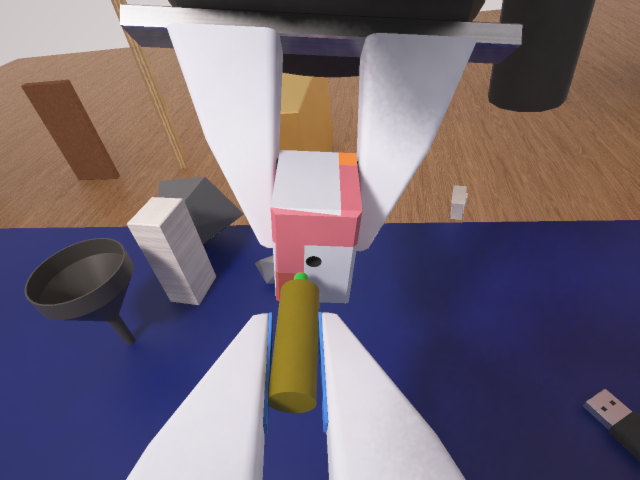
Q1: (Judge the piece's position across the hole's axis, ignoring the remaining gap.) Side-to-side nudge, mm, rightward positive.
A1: 2.9 mm
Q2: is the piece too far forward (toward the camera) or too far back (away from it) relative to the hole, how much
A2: too far back, 2.8 mm
